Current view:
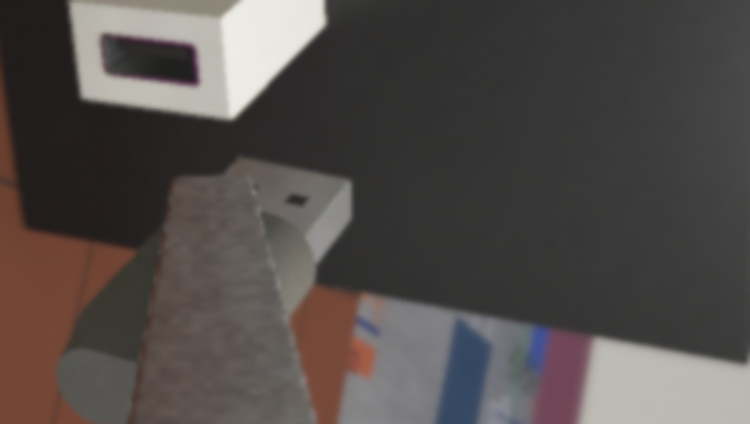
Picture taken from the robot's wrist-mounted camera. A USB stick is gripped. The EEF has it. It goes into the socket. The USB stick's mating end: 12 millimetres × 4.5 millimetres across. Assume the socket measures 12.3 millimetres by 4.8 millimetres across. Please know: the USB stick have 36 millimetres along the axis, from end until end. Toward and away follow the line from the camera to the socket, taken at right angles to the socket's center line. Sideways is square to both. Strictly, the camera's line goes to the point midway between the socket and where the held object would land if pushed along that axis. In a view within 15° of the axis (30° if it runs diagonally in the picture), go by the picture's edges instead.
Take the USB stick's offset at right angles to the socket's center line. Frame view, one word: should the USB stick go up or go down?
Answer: up
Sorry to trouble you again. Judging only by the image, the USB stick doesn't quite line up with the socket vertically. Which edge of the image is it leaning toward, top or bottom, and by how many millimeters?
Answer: Bottom, 20.8 mm
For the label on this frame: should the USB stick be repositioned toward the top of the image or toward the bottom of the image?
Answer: Top
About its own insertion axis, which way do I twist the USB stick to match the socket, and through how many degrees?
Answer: Counterclockwise, through 3.3 degrees.
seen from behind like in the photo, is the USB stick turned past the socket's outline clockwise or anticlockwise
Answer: clockwise
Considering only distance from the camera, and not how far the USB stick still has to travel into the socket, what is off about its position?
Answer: It is too close to the camera
